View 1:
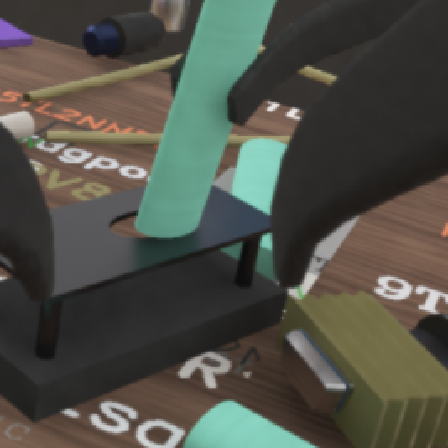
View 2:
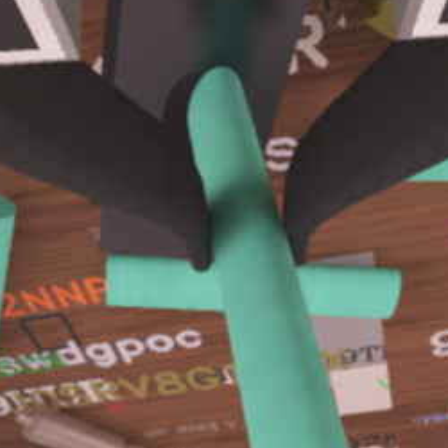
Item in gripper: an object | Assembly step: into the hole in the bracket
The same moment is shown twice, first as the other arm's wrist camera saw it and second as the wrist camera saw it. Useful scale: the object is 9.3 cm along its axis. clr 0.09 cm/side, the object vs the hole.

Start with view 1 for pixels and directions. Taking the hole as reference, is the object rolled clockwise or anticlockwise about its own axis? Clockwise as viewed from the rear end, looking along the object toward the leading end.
Anticlockwise

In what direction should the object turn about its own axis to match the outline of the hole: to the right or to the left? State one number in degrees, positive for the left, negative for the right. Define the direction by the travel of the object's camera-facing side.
2

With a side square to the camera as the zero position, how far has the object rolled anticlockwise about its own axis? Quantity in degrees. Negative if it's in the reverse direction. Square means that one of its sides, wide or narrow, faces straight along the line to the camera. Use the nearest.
-36

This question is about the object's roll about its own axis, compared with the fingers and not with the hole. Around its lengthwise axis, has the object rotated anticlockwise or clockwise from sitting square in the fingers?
Clockwise

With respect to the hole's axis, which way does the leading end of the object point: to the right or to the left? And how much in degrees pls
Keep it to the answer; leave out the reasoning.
7° left

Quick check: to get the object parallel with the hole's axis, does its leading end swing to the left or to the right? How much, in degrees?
7° right

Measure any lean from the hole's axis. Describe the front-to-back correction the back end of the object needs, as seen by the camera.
Leaning away from the camera

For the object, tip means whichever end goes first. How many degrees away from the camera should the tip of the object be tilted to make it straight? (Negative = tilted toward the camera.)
-2°
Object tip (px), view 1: x=167, y=223
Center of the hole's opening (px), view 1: x=146, y=222
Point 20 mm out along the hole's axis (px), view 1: x=157, y=153
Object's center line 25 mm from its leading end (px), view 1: x=194, y=139
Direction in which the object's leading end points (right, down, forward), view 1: [-0.26, 0.83, 0.49]
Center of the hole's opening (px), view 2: x=193, y=116
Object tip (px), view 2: x=215, y=110
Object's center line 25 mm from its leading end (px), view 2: x=233, y=184
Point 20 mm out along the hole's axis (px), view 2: x=192, y=177
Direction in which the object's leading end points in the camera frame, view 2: [-0.14, -0.69, 0.71]
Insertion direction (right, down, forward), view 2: [-0.01, -0.72, 0.70]
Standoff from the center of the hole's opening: 1.0 mm
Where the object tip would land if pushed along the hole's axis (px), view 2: x=215, y=107
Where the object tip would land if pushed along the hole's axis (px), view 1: x=166, y=227
